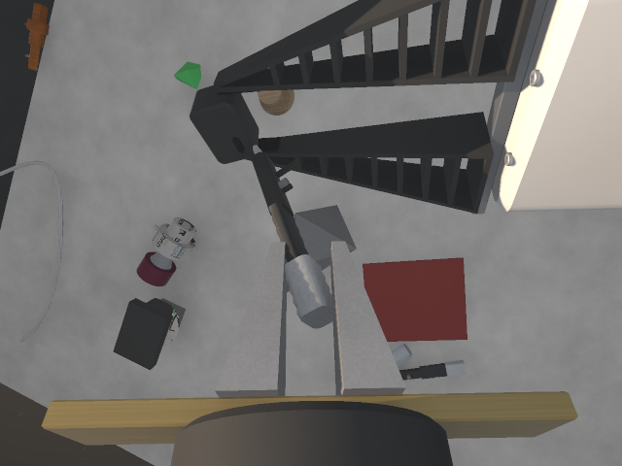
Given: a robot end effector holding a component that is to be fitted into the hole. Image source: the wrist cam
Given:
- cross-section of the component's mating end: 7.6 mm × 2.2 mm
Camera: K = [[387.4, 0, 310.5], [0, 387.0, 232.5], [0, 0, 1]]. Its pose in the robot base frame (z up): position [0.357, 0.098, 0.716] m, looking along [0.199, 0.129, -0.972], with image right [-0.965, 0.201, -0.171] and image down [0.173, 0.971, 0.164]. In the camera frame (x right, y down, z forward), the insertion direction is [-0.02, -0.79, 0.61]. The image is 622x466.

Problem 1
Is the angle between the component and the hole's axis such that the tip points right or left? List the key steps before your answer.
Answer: Tip at [258, 151]
50 mm back along its center line: [291, 240]
If it were straight, that would be at [248, 249]
The difference has a component of 41.1 px right
At about 2.98 px/mm, that's 41.1 / 2.98 = 13.8 mm
Its rear end leans asin(13.8 / 50) = 16° that way, so its tip points left
Answer: left
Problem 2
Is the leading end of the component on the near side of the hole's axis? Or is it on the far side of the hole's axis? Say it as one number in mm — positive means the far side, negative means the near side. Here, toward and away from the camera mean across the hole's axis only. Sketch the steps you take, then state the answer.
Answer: Tip at [258, 151], hole at [238, 145]
Gap along the axis ≈ 1.4 mm
Pushed straight in, it lands at [258, 148]
Its miss has a component of 0.4 px to the far side
Scale that way ≈ 1.87 px/mm
Offset = 0.4 / 1.87 = 0.2 mm
Answer: 0.2
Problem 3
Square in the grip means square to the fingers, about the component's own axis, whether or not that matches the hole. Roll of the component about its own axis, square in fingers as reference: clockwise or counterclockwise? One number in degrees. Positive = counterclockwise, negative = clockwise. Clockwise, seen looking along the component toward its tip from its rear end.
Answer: 27
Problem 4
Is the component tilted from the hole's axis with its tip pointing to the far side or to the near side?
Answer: far side
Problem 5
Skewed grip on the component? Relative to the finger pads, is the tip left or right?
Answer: left
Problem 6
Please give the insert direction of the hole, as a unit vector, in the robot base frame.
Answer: [0.00, -0.69, -0.72]
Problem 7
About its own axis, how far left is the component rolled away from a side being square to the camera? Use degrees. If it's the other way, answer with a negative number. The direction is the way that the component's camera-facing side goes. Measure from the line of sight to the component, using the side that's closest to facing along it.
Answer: 17
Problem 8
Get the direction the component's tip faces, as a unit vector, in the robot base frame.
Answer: [0.29, -0.69, -0.66]
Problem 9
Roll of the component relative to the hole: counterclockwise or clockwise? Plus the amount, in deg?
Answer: counterclockwise, 10°
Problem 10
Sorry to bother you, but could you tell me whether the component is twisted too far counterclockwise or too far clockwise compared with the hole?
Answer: Counterclockwise
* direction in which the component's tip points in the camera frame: [-0.31, -0.73, 0.61]
